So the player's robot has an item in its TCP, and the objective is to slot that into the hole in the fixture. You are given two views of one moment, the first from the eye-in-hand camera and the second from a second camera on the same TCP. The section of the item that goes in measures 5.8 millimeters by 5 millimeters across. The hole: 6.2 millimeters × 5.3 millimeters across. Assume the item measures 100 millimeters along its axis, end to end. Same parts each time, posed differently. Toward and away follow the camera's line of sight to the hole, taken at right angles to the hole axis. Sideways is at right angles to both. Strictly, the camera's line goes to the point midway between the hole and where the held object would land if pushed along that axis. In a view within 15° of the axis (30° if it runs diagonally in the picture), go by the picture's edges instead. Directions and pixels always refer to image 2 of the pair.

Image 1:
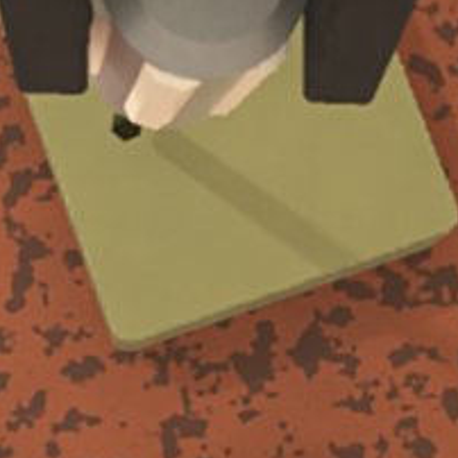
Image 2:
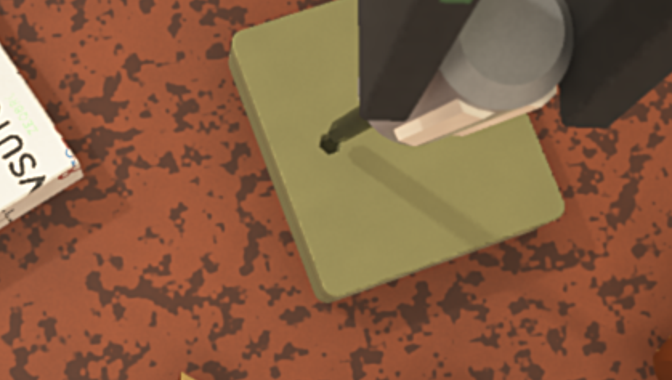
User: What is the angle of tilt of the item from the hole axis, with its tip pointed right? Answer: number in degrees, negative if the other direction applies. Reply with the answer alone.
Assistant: -3
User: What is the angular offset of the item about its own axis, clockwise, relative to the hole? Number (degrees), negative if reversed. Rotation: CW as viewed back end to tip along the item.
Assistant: 14
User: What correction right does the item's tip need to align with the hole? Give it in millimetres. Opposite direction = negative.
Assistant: -0.8
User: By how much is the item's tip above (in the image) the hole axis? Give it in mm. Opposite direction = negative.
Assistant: 1.0
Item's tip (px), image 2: (338, 132)
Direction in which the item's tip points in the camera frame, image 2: [-0.12, -0.01, 0.99]

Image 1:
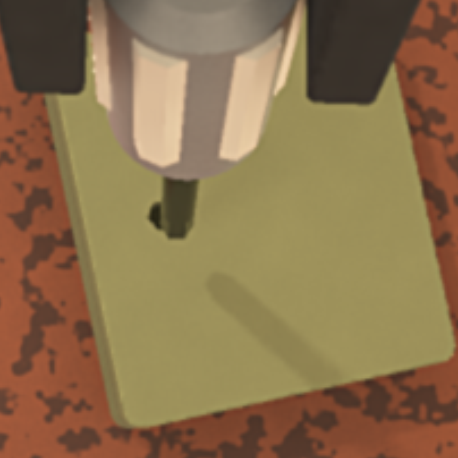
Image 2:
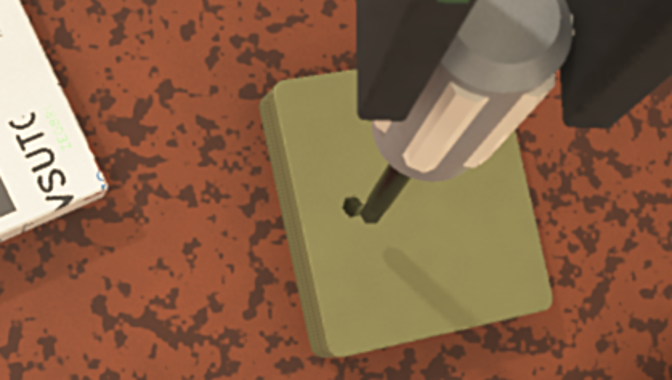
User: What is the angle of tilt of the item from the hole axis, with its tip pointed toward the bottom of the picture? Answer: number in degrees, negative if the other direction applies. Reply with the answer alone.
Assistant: 12
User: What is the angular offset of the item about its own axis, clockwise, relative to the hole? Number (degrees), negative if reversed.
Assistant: 15
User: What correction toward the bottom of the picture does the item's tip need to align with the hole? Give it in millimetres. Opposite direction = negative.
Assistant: -3.5
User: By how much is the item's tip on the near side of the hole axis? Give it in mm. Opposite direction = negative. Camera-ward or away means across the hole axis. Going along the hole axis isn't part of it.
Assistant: 2.1
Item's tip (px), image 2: (370, 214)
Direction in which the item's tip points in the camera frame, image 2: [-0.03, 0.22, 0.97]

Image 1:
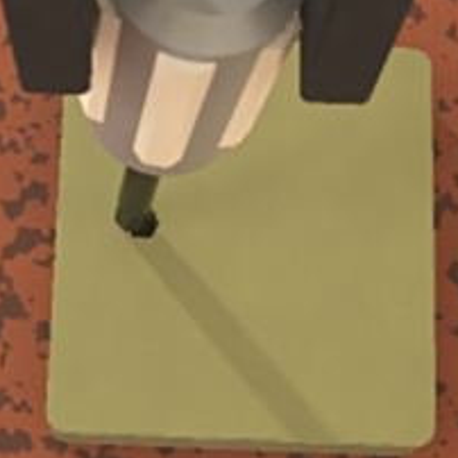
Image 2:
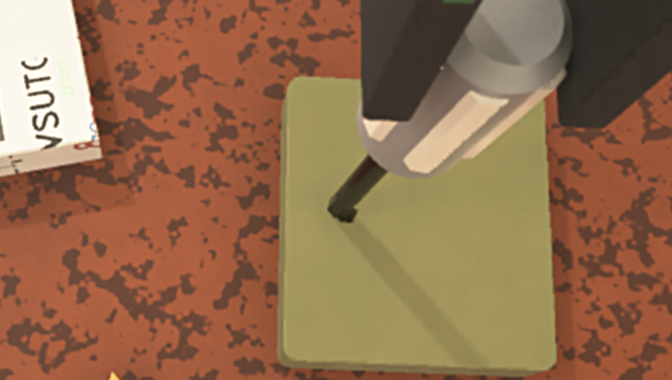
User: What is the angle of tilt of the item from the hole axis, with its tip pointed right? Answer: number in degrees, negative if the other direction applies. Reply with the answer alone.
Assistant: -4
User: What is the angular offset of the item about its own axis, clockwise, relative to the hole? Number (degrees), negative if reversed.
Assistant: -15
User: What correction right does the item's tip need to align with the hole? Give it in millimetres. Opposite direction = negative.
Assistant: 2.3
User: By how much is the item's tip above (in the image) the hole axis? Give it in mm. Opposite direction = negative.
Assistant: 0.6
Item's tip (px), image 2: (337, 208)
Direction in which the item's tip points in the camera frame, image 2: [-0.12, 0.20, 0.97]

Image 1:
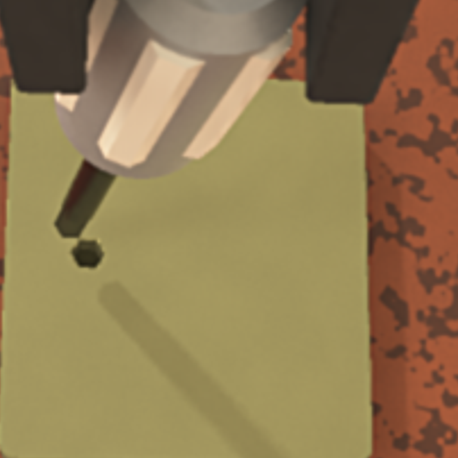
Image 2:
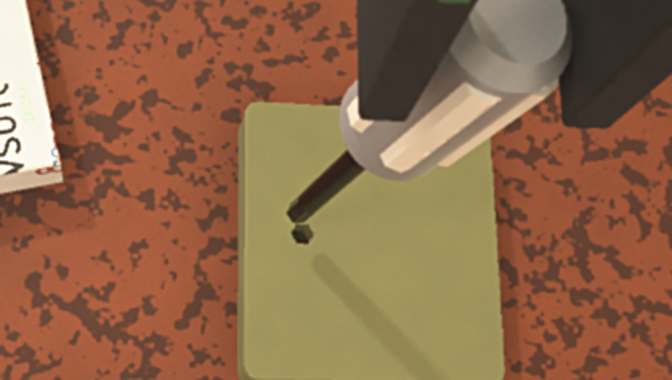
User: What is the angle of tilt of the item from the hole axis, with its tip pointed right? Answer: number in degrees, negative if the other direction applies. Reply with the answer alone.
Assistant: -7
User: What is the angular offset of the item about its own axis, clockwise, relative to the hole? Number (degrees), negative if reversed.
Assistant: -5
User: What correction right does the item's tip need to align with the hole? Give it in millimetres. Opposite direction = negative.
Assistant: 3.7
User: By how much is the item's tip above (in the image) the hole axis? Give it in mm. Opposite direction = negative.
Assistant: 2.1
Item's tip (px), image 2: (296, 213)
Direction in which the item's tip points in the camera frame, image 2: [-0.24, 0.22, 0.95]

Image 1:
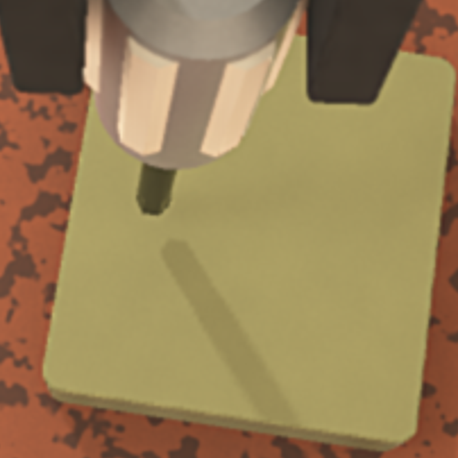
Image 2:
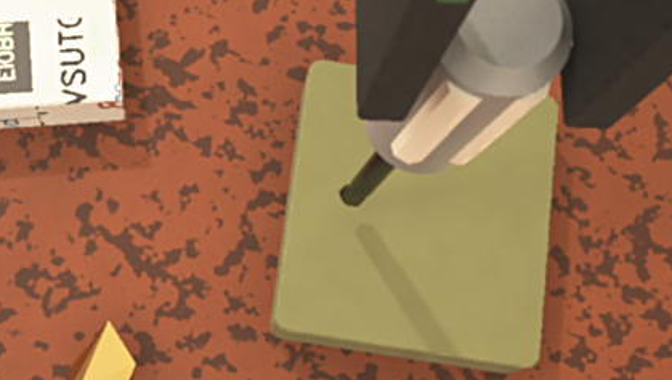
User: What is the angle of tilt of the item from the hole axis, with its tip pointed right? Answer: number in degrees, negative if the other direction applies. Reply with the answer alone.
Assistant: -3
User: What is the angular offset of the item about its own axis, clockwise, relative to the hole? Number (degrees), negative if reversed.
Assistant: -2
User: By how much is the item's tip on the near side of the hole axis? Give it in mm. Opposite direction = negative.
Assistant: 3.0
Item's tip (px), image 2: (352, 197)
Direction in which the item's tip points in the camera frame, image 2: [-0.08, 0.17, 0.98]

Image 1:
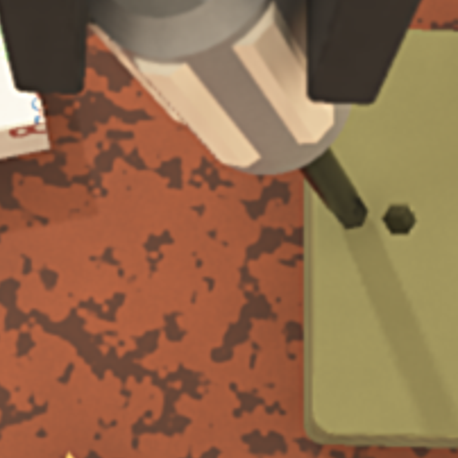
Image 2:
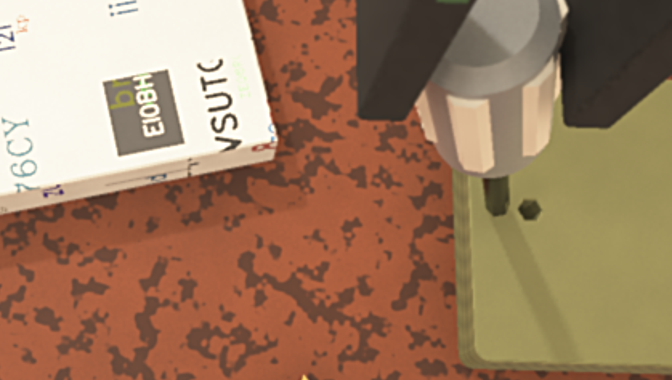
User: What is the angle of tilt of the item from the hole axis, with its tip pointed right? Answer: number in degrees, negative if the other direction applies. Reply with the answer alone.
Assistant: 20
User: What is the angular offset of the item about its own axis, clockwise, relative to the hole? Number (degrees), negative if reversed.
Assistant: -8
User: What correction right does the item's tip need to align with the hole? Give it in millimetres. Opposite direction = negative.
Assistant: 8.4
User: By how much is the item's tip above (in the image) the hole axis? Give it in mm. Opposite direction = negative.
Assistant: 0.4
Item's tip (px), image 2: (497, 206)
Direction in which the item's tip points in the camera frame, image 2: [0.31, 0.20, 0.93]
